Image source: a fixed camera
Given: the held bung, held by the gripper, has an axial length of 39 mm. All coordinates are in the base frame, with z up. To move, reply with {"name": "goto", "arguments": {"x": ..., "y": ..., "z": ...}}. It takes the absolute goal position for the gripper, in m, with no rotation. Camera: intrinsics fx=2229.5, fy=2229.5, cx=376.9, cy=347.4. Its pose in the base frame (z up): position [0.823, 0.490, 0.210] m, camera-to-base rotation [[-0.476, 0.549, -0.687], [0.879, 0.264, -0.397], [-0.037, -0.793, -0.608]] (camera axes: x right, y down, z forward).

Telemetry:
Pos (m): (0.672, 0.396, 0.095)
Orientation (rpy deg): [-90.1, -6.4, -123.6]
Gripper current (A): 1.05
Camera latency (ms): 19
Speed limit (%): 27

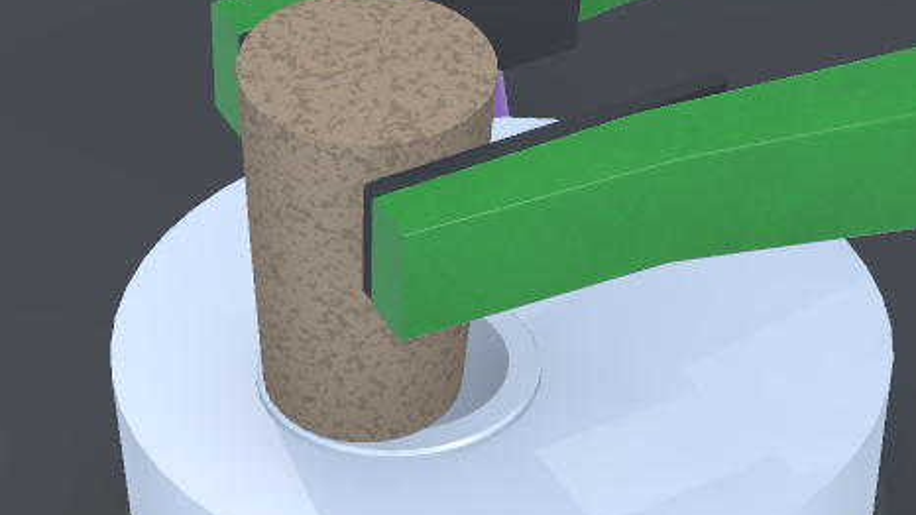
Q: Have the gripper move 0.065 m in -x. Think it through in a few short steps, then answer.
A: Now at (0.672, 0.396, 0.095)
Move by (-0.065, 0.000, 0.000)
x: 0.672 - 0.065 = 0.607
y: 0.396 + 0.000 = 0.396
z: 0.095 + 0.000 = 0.095
Final answer: {"name": "goto", "arguments": {"x": 0.607, "y": 0.396, "z": 0.095}}
